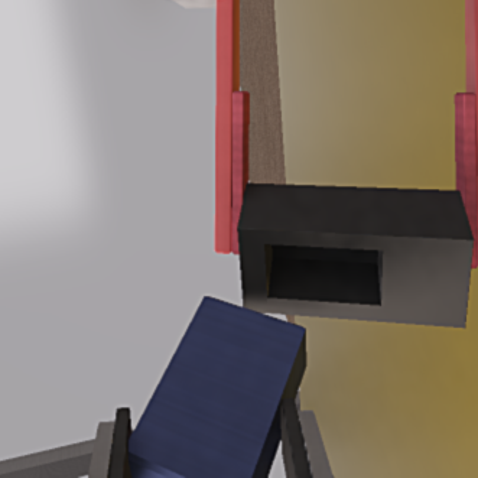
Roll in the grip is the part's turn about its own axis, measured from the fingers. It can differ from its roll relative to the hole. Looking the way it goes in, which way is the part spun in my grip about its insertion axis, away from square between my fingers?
Counterclockwise
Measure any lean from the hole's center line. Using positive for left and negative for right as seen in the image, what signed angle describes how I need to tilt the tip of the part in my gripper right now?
14.4°
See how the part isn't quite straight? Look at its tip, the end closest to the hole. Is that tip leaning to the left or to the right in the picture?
Right
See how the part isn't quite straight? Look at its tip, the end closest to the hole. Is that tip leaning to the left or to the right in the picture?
Right
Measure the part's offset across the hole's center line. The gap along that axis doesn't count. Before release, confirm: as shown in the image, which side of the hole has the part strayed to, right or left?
Left
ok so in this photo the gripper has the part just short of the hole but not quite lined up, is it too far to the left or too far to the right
too far to the left
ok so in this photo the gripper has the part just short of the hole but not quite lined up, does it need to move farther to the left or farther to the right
farther to the right
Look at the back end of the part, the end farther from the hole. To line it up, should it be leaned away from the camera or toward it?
Toward it
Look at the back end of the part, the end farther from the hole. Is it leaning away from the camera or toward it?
Away
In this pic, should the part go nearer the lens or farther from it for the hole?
Nearer
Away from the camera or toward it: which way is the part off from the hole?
away
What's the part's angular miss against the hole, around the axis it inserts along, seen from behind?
1.7 degrees clockwise
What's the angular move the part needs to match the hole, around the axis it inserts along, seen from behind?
1.7 degrees counterclockwise
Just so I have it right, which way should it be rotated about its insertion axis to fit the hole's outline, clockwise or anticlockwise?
Anticlockwise
